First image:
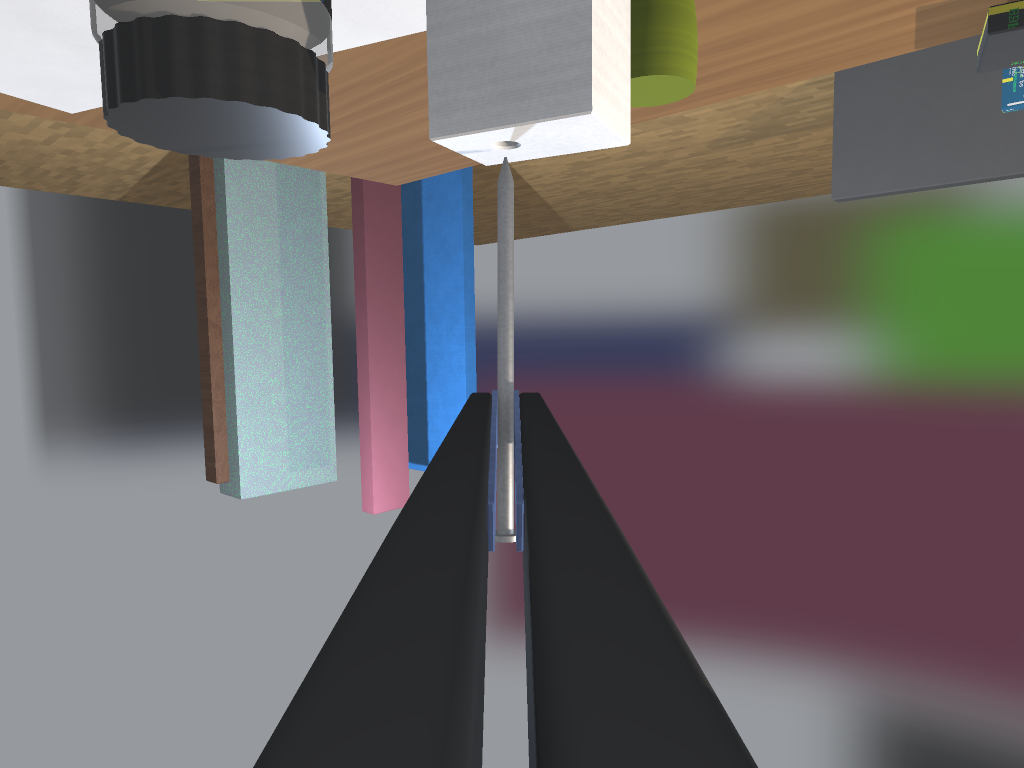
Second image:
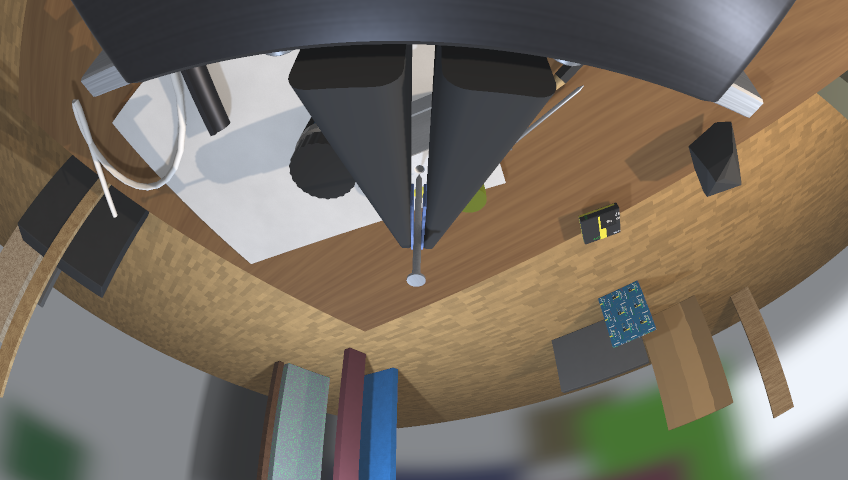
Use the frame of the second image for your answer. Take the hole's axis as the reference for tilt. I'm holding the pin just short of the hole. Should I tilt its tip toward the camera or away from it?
Toward the camera.

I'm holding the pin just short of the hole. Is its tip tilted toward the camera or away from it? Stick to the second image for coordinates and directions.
Away from the camera.

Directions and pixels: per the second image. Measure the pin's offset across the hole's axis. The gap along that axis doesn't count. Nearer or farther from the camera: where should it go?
nearer

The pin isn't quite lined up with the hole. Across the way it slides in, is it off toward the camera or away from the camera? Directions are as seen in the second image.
away

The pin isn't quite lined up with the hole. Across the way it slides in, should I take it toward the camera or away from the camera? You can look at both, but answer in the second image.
toward
